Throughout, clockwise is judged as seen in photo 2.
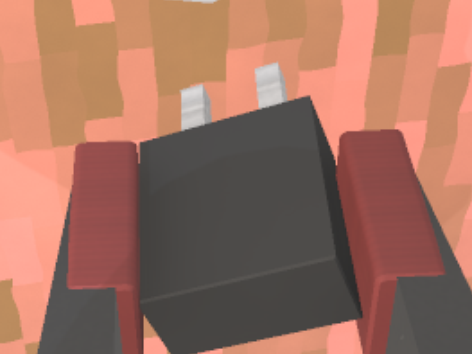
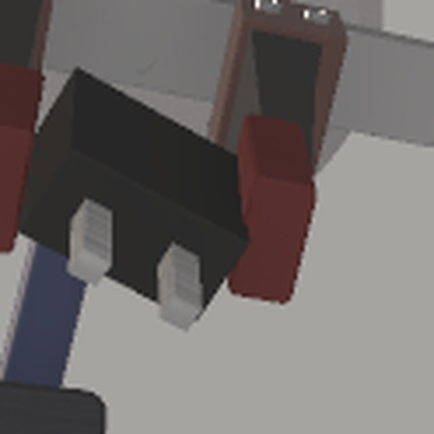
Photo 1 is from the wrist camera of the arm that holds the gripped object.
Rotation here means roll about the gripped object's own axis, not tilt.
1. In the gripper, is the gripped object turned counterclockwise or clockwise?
Clockwise
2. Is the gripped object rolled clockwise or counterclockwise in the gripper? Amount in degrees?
19.3° clockwise
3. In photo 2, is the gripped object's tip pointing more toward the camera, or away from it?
Toward
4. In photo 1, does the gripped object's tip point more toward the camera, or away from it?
Away
